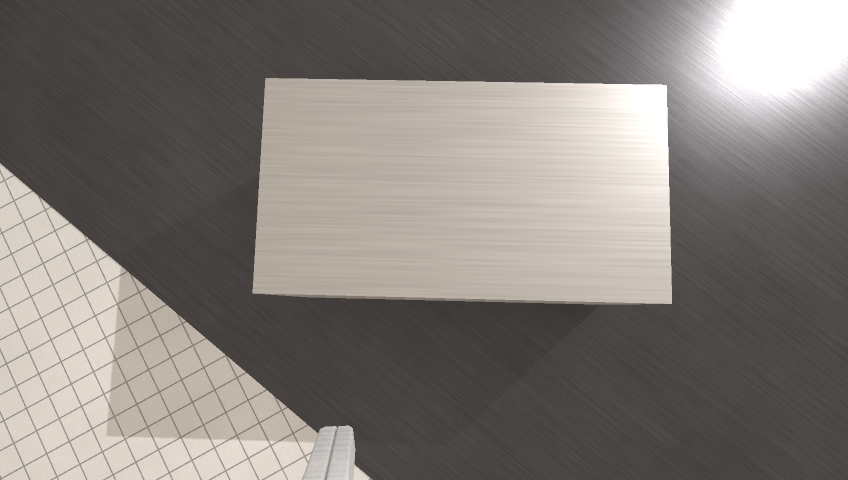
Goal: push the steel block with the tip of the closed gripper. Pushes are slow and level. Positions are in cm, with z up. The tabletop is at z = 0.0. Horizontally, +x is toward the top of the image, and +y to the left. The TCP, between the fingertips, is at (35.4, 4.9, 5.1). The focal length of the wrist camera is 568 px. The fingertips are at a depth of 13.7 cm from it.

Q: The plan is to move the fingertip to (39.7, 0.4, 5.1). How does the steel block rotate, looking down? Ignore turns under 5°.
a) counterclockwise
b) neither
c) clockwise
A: a

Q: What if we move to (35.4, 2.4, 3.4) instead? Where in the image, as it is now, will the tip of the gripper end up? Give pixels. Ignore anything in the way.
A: (442, 425)

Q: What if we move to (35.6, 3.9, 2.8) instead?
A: (387, 411)

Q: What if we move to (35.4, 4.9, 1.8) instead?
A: (357, 411)

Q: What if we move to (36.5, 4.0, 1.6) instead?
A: (386, 373)

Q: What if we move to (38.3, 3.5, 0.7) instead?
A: (406, 313)
